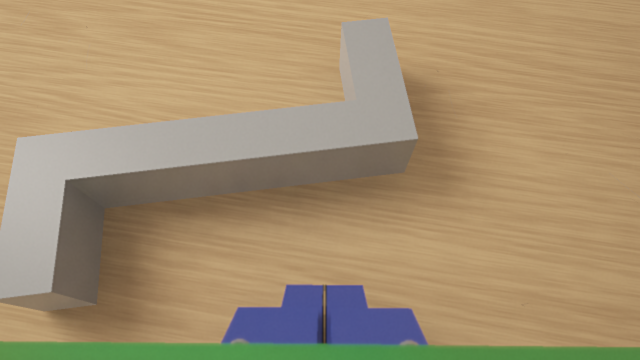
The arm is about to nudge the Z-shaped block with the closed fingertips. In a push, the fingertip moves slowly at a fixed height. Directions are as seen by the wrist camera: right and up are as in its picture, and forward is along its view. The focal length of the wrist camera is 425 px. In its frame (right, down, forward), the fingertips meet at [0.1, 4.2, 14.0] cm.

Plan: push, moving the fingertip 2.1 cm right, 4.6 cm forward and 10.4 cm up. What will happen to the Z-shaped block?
It slides, and turns counterclockwise by about 35° (seen from above).

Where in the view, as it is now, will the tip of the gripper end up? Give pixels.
[371, 37]

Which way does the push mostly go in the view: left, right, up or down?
up

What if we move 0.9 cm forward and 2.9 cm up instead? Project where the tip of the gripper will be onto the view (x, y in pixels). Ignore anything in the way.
[324, 217]

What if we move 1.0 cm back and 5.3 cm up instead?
[324, 142]
